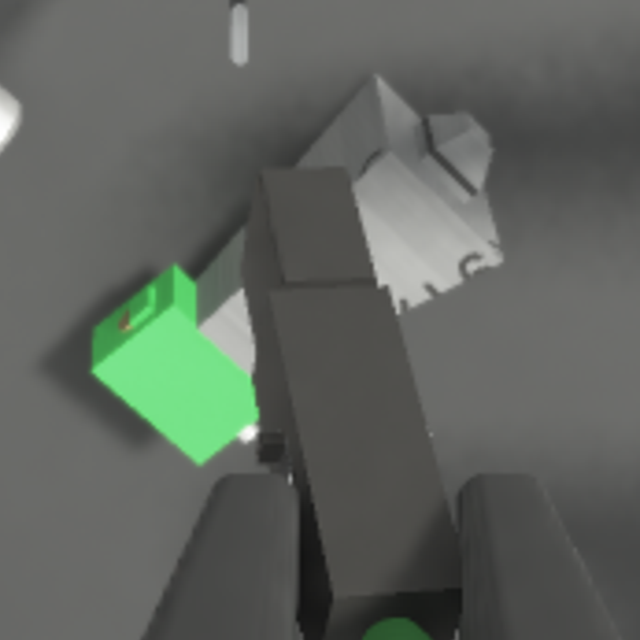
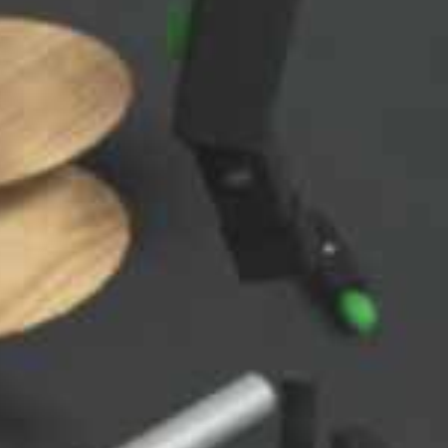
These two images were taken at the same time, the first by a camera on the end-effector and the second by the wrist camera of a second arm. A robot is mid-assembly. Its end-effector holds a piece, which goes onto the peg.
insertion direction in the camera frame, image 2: [0.04, 0.88, 0.48]
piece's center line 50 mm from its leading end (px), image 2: (196, 34)
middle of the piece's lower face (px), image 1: (292, 219)
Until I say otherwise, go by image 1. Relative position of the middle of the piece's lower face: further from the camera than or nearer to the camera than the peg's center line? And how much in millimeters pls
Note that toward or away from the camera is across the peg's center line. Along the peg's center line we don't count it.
further, 4.2 mm
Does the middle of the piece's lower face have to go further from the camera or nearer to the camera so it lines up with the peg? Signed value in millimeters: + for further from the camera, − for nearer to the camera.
-4.2
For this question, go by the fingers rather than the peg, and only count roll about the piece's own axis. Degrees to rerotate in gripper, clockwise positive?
-9°
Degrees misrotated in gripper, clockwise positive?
+9°
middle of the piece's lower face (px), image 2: (279, 264)
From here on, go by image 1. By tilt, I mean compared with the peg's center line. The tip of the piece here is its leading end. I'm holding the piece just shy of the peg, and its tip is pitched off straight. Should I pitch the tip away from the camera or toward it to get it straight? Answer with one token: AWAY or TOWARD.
AWAY
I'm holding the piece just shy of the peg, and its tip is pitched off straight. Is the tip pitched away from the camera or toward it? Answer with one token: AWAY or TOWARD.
TOWARD
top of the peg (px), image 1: (239, 34)
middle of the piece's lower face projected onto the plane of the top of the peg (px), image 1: (277, 68)
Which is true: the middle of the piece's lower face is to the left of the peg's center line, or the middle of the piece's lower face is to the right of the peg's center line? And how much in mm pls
right, 3.6 mm
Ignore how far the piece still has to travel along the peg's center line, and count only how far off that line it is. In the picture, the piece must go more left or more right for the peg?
More left
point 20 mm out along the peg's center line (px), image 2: (300, 293)
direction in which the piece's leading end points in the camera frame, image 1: [-0.19, -0.61, 0.77]
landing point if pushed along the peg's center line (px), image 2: (277, 390)
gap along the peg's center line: 29.1 mm
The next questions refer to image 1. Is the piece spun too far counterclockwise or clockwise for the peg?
Clockwise
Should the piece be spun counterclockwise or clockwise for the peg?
Counterclockwise
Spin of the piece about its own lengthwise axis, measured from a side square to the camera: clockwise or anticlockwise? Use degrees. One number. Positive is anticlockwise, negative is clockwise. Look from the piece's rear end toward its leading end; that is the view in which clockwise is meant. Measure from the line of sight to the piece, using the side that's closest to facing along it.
-17
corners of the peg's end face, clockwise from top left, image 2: (280, 373), (315, 375), (315, 381), (280, 379)
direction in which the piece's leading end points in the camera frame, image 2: [0.32, 0.79, 0.53]
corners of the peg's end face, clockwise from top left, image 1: (231, 4), (247, 4), (247, 63), (232, 64)
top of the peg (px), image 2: (298, 377)
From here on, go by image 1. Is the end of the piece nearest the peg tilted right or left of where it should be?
left
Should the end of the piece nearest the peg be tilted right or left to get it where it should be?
right
